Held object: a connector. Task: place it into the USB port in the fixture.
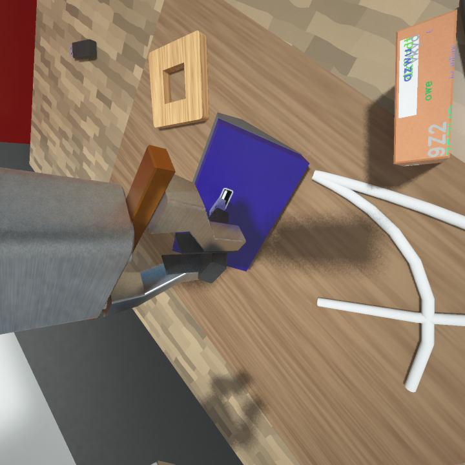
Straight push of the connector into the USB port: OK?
No. Tilt the connector's tail end 5.0 degrees to the right and 10.6 degrees nearer to the camera, pivoting on its tip. Twist it 8.3 degrees anticlockwise, as seen from its tail end. Shift the connector 5 mm to the right. Then guide it straight in.
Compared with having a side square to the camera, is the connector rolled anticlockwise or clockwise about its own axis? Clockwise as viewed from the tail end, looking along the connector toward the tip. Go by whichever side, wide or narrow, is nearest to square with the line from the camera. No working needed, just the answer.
clockwise
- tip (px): (217, 205)
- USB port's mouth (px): (224, 198)
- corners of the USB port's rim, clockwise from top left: (224, 188), (232, 191), (224, 208), (217, 205)
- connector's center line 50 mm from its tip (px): (211, 272)
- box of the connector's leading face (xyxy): [209, 196, 225, 213]
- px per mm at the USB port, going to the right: 1.6
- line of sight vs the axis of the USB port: 25.8 degrees
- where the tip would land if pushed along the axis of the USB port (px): (217, 199)
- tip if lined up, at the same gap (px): (225, 204)
